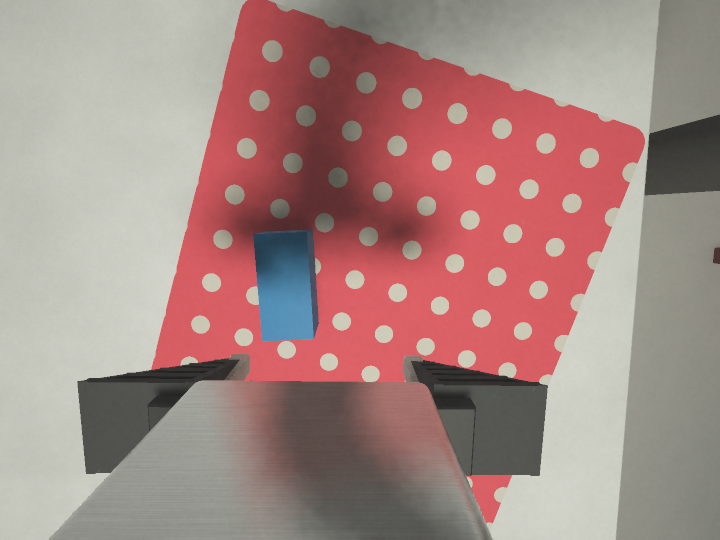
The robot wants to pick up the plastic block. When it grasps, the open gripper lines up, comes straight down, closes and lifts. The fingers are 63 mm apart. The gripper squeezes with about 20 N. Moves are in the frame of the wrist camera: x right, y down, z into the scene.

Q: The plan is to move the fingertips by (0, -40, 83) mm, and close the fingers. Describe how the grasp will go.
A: A finger hits the plastic block on the way in.

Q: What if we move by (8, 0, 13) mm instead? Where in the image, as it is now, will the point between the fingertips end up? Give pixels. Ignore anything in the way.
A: (347, 357)

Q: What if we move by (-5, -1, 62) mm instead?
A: (328, 335)
